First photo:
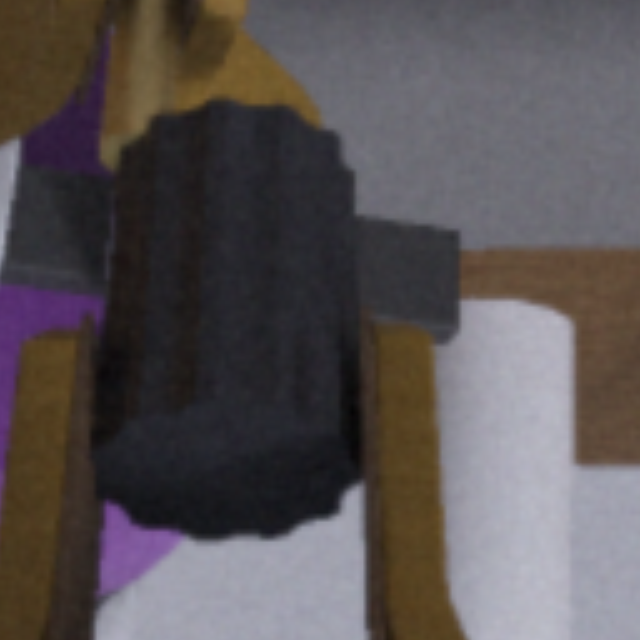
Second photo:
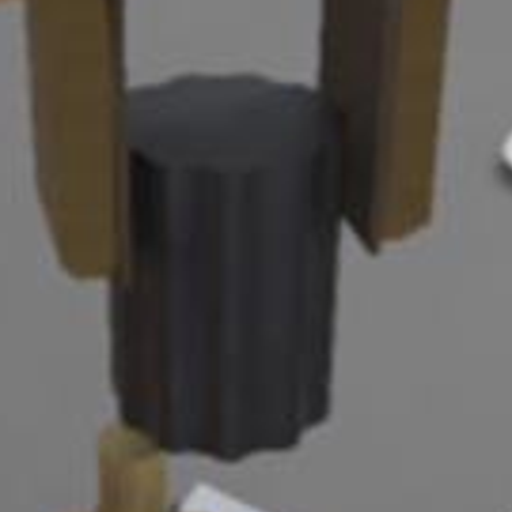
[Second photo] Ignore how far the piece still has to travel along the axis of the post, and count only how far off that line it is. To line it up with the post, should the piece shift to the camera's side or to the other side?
the camera's side
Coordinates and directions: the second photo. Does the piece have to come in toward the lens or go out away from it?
in
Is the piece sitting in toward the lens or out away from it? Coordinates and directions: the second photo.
out
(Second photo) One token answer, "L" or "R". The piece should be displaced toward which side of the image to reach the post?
L
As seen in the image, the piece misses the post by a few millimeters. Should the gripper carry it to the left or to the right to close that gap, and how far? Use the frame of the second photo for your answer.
To the left, 6.8 mm
